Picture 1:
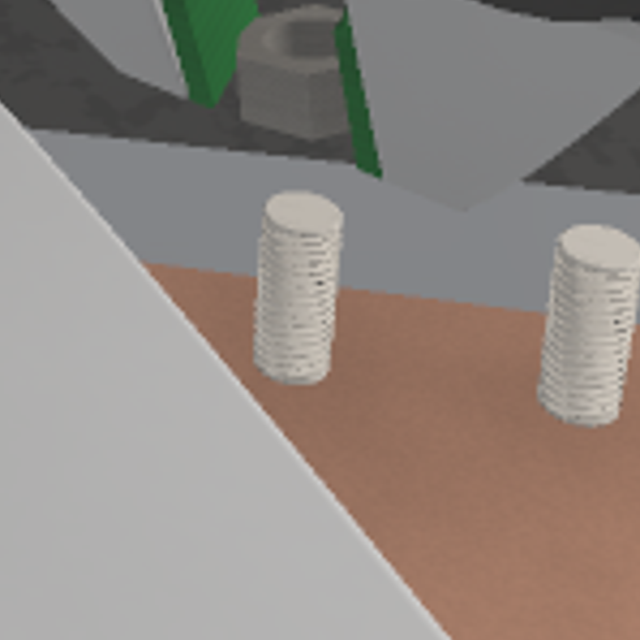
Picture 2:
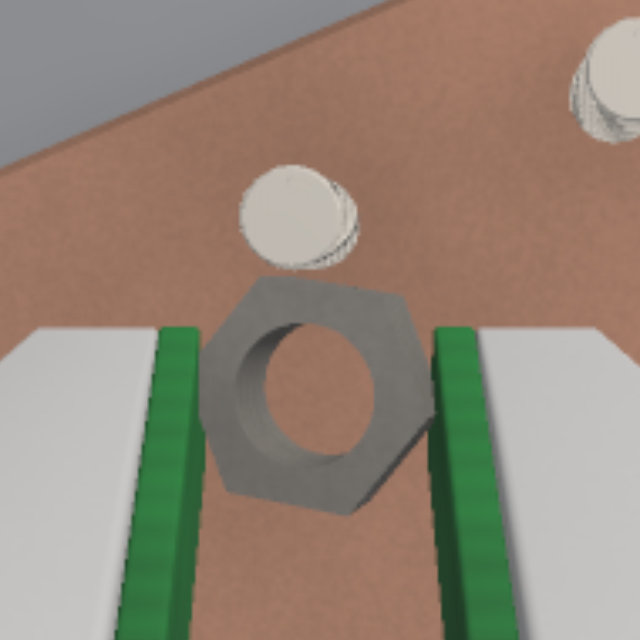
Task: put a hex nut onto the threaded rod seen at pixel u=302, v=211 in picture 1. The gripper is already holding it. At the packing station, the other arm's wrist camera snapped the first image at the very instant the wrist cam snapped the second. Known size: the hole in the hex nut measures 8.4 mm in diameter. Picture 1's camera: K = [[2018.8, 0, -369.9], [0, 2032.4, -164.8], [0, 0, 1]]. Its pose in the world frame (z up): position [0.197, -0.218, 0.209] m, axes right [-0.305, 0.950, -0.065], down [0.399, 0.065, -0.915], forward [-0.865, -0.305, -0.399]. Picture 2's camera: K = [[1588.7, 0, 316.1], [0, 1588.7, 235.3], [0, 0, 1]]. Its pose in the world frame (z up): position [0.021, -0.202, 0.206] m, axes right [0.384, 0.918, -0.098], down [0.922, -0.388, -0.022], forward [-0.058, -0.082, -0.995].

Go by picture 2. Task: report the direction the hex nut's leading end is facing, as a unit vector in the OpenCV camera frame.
[0.23, 0.02, 0.97]
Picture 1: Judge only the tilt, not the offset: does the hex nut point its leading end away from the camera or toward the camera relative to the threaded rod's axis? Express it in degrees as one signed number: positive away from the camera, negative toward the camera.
-2.8
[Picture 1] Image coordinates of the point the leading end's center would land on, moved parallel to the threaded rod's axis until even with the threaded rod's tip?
(301, 281)
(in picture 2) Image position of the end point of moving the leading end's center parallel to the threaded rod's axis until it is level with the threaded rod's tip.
(353, 367)
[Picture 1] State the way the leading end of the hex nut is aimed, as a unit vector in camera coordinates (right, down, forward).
[0.17, 0.94, 0.31]
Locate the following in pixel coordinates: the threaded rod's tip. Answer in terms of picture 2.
(290, 217)
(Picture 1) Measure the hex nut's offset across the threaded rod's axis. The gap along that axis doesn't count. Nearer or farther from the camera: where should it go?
farther
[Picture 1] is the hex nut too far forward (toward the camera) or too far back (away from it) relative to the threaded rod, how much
too far forward, 12.2 mm
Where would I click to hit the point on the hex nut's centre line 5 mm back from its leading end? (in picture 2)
(310, 393)
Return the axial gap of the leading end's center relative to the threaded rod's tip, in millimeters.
19.9 mm
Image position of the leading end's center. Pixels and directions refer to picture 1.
(315, 104)
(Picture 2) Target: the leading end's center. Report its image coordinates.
(329, 386)
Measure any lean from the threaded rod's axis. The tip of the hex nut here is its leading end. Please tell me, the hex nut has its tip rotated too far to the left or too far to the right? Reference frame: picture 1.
Too far to the right.
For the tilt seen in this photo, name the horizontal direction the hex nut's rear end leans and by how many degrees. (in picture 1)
Left, 7.3°
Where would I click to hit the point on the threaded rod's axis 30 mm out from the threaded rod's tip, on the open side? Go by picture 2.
(229, 199)
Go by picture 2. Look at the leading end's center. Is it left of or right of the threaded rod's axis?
Right
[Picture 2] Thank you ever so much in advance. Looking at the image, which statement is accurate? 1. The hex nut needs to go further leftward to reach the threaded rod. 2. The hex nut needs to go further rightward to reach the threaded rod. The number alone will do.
1
